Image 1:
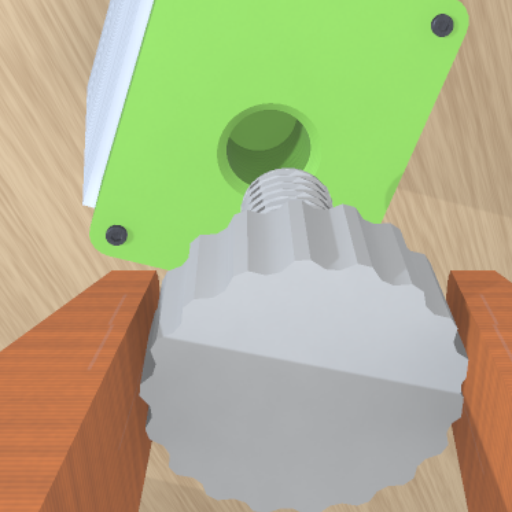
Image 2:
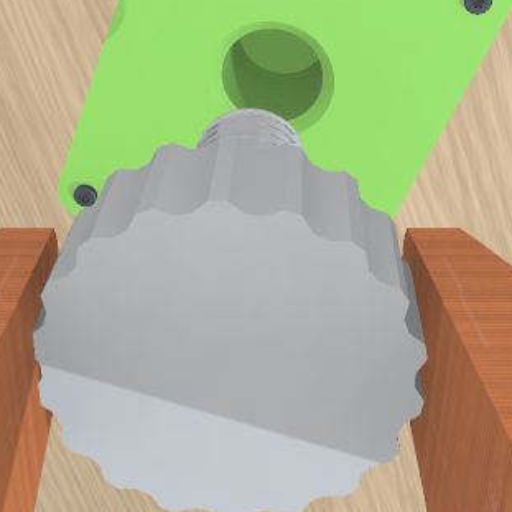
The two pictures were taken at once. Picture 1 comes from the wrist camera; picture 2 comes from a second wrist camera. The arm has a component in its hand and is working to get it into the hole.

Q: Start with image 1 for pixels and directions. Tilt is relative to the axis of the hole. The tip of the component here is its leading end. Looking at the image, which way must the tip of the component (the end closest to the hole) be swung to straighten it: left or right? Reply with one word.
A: left
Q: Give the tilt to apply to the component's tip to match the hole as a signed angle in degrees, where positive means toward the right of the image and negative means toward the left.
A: -4.3°
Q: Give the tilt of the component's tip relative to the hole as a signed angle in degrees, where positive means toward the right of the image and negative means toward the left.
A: +4.3°
